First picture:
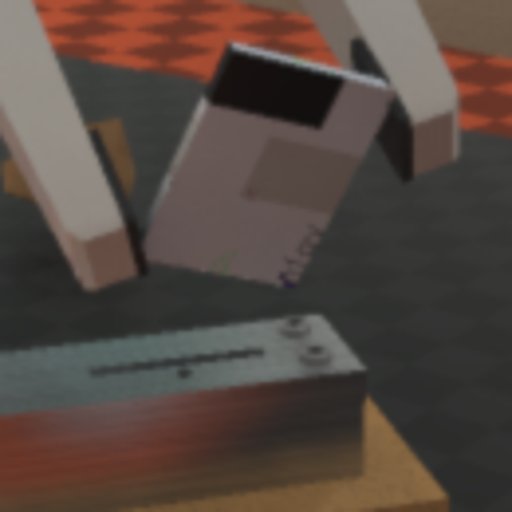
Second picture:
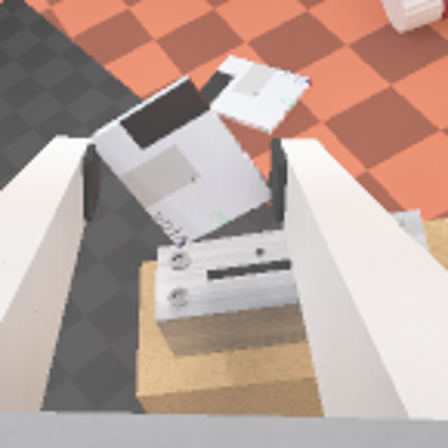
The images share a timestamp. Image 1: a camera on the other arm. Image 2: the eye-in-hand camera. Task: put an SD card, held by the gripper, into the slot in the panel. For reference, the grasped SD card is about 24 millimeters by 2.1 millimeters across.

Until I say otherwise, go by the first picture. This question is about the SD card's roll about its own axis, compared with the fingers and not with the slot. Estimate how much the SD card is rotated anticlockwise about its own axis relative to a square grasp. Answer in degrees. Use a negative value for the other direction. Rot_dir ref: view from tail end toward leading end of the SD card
-1.5
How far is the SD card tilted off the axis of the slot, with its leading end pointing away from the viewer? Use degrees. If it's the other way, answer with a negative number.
+10.5
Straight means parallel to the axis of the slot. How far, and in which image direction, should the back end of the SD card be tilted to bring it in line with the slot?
24.1° to the left
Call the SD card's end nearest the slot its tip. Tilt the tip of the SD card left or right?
Right
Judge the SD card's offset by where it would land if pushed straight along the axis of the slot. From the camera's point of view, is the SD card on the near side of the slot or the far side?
The near side.
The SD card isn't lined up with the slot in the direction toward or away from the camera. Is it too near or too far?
Too near
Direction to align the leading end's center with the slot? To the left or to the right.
Left
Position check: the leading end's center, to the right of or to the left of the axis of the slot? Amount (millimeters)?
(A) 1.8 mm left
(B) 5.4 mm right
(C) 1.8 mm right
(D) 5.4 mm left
B
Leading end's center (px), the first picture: (214, 269)
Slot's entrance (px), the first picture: (177, 361)
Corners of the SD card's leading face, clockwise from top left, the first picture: (131, 250), (288, 279), (293, 288), (135, 259)
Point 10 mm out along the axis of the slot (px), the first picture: (175, 294)
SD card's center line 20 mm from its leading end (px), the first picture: (275, 146)
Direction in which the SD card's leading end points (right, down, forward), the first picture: [-0.37, 0.79, 0.49]
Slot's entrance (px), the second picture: (261, 268)
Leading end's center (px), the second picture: (226, 220)
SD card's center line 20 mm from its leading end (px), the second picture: (171, 152)
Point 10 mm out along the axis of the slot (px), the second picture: (253, 241)
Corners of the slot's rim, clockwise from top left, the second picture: (206, 270), (317, 254), (318, 265), (206, 280)
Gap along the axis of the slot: 14.3 mm
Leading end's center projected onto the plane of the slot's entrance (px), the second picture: (239, 259)
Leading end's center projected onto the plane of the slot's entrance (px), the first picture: (216, 366)
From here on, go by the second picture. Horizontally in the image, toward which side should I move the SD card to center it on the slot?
The right.
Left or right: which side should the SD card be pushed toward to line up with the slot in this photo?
right
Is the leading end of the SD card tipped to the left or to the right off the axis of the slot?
Right
